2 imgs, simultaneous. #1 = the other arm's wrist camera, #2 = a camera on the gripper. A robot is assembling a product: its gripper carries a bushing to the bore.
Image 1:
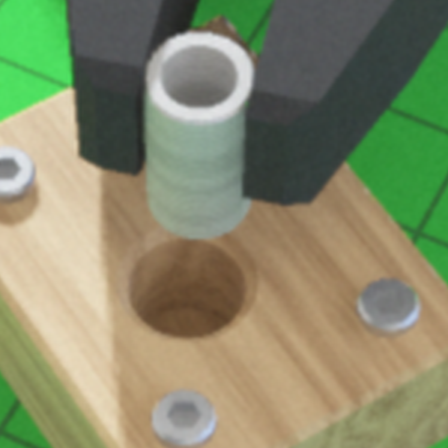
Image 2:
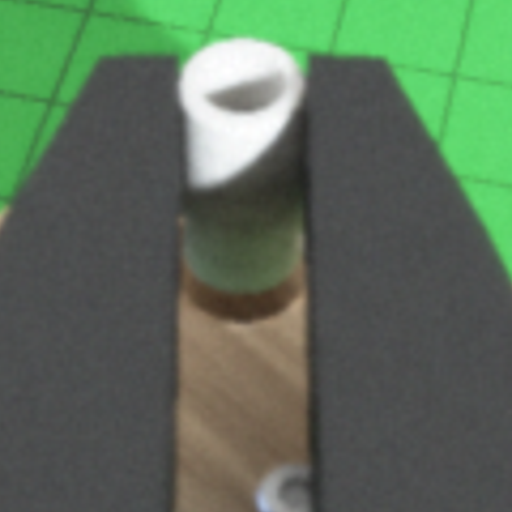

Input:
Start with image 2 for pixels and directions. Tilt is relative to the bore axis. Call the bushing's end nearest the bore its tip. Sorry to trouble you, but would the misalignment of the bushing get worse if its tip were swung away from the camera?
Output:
No
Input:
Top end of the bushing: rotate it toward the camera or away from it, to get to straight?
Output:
Toward
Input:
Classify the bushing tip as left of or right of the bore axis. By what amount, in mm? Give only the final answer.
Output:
0.0 mm
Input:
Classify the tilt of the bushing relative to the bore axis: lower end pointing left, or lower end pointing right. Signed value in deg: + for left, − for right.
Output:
0
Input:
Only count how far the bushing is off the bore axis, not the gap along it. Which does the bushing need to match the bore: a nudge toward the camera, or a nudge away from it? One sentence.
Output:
It needs a nudge away from the camera.
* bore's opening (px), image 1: [187, 281]
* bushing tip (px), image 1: [199, 194]
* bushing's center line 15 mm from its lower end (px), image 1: [199, 80]
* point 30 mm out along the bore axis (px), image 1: [191, 34]
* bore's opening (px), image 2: [242, 262]
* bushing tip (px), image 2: [242, 246]
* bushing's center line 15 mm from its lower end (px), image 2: [242, 87]
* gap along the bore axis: 6.5 mm
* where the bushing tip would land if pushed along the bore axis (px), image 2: [242, 304]
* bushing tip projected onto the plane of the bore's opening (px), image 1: [198, 243]
